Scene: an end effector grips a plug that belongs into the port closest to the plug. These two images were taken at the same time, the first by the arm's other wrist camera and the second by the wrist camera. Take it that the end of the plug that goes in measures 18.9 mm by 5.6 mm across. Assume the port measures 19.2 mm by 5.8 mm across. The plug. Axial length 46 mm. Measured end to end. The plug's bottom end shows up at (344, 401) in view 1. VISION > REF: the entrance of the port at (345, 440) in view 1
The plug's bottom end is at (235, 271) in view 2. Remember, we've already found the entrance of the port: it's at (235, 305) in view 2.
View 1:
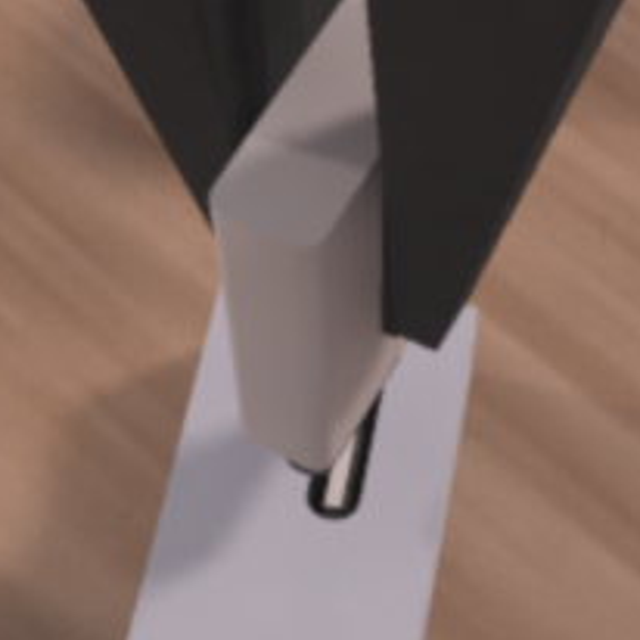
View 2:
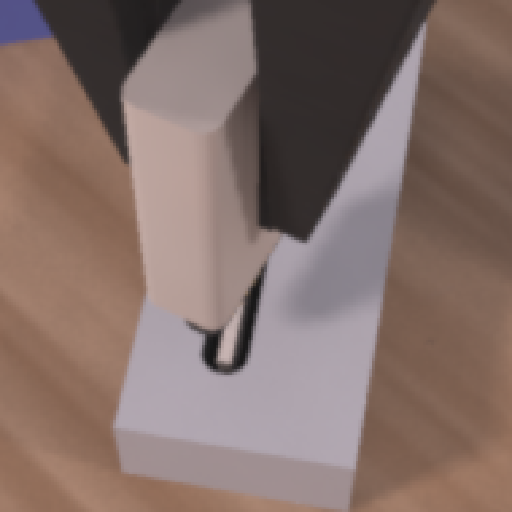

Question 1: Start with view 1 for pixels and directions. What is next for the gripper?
Turn the plug 18° counterclockwise, as seen from its rear end. Then push it straight in.
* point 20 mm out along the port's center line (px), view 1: (342, 342)
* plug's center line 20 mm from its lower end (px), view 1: (340, 294)
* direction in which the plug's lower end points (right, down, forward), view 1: [0.08, 0.47, 0.88]
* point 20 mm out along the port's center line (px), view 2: (233, 219)
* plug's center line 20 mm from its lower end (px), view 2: (233, 177)
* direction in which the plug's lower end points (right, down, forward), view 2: [0.08, 0.47, 0.88]
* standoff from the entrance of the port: 8.5 mm
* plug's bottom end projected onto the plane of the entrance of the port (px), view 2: (235, 305)
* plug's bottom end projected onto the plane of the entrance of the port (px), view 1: (345, 440)

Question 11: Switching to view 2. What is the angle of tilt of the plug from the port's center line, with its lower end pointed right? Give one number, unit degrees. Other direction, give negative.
0
